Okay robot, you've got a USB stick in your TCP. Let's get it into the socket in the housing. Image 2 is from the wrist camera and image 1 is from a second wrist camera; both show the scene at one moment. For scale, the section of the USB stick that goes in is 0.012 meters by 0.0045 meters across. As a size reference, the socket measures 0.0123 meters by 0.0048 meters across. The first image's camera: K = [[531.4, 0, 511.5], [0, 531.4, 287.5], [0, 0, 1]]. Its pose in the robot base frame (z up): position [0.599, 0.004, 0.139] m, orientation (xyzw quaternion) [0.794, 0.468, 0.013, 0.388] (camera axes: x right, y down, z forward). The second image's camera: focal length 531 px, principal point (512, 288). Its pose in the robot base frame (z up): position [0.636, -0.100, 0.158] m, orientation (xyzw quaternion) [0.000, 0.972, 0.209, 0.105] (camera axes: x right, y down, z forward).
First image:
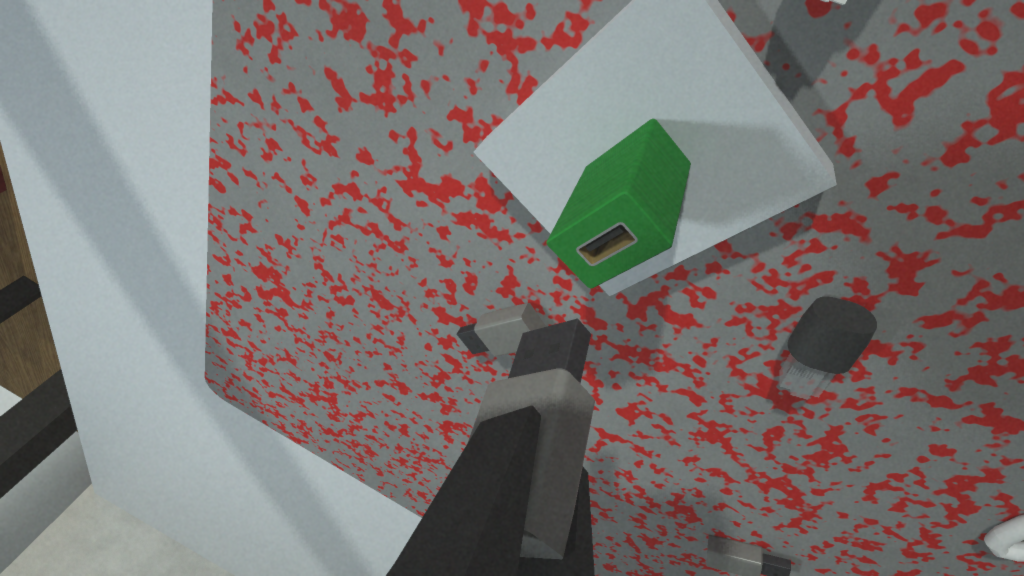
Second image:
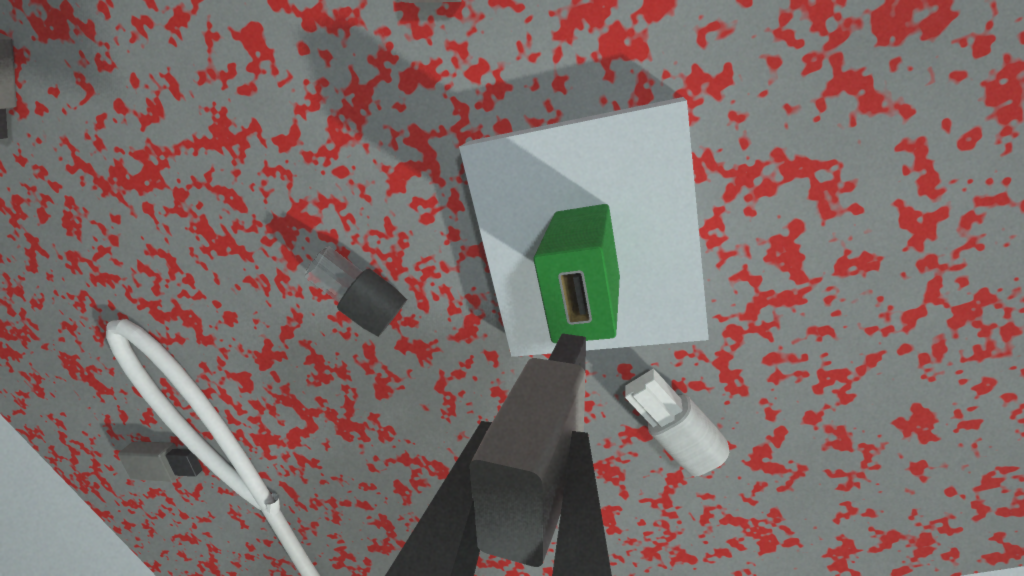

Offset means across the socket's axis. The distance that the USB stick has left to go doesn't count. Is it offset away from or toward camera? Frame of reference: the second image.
Toward
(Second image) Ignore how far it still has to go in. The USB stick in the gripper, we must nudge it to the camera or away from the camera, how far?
Away from the camera, 1.5 mm.
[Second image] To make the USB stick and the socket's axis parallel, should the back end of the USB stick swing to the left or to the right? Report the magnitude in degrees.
right, 7 degrees
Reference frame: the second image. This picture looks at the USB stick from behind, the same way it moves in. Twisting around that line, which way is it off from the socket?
Clockwise.
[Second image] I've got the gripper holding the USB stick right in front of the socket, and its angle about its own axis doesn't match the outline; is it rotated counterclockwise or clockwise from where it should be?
It's rotated 11° clockwise from where it should be.
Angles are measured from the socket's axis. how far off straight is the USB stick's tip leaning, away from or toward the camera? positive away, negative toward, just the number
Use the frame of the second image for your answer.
-2°
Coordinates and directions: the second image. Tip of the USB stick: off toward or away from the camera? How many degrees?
Toward, 2°
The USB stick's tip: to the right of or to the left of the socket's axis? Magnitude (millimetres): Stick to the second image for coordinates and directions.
right, 2.3 mm
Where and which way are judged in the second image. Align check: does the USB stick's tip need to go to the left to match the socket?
yes
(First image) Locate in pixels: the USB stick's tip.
(556, 332)
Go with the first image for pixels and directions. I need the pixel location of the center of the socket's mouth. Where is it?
(605, 245)
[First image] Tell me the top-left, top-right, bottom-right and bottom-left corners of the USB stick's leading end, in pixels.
(522, 332), (578, 317), (592, 333), (536, 347)
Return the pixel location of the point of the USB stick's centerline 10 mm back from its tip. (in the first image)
(543, 380)
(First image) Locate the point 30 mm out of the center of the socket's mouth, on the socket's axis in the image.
(568, 343)
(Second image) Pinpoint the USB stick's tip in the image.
(573, 363)
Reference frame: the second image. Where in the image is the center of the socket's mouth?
(575, 298)
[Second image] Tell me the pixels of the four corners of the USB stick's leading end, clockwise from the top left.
(561, 332), (586, 336), (584, 392), (561, 388)
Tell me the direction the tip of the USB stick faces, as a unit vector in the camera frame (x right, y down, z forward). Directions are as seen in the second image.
[0.33, -0.40, 0.86]
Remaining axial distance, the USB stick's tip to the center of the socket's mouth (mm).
29.7 mm
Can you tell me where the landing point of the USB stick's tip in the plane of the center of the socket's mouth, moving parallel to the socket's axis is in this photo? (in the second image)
(586, 294)
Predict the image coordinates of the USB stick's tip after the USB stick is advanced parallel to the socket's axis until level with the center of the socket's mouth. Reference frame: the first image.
(595, 237)
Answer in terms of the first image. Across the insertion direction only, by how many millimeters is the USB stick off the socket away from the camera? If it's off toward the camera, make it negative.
-0.9 mm
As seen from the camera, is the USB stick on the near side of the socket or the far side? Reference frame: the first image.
near
